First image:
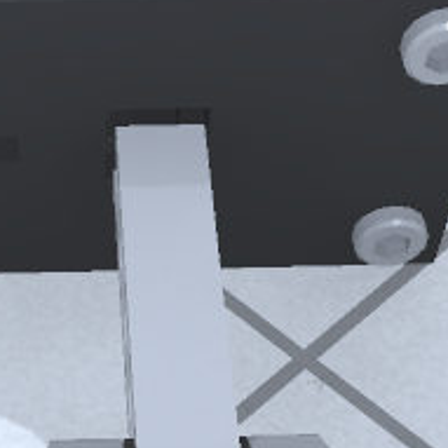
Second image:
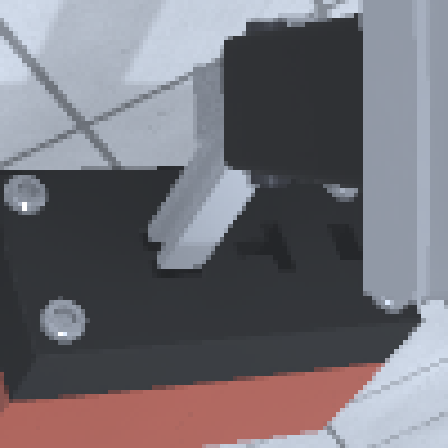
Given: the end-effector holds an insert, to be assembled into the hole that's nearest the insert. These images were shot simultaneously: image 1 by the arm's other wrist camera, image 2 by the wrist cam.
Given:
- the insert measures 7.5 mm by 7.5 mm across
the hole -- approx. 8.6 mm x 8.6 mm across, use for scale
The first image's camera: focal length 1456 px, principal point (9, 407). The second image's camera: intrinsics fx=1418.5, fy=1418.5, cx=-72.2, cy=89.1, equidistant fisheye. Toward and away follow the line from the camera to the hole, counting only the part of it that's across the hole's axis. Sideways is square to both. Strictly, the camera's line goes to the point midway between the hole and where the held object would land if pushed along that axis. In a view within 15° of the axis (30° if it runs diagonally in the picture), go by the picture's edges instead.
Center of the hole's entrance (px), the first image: (157, 145)
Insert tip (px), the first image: (157, 156)
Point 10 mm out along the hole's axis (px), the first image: (164, 232)
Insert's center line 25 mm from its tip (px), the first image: (177, 390)
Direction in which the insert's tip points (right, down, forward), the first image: [-0.01, -0.83, 0.56]
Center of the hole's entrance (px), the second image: (171, 253)
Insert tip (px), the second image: (173, 248)
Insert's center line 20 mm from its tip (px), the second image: (223, 174)
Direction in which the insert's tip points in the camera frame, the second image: [-0.24, 0.64, 0.73]
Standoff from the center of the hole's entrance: 1 mm
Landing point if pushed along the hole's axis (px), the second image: (171, 252)
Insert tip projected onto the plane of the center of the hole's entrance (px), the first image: (156, 147)

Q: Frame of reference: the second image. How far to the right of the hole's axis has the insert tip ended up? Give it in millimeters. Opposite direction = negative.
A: 0

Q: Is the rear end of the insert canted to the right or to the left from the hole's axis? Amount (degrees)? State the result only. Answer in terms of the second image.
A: 0°

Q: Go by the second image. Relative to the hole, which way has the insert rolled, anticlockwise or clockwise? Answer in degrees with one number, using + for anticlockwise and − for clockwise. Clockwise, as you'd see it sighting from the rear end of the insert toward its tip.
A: 0

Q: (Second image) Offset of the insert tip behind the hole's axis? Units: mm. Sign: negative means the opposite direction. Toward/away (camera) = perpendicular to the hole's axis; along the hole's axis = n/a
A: 0

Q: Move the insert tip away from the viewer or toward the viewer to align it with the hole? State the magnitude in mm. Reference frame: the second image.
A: 0 mm

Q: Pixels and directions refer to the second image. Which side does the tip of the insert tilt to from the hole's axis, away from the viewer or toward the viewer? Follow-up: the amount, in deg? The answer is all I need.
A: 0°

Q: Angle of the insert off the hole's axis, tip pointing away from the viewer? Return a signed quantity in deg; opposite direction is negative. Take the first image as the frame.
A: 0
